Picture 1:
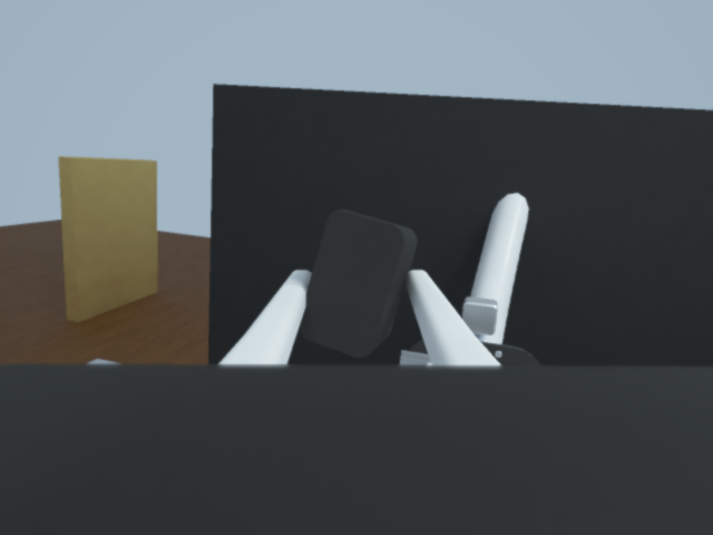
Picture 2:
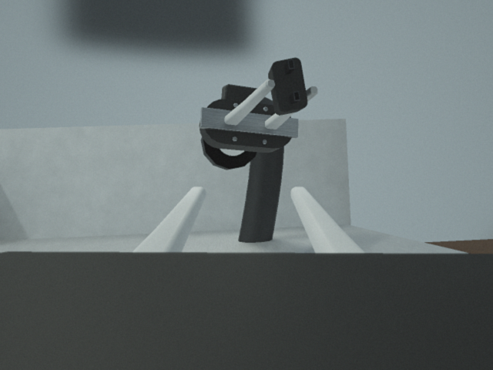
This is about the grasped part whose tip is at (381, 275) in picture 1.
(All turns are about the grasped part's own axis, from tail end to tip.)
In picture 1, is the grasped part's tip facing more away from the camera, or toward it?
away
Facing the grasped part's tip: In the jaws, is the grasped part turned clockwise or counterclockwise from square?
counterclockwise
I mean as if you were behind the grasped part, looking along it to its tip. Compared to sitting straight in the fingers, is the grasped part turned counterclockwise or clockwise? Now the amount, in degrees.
clockwise, 16°
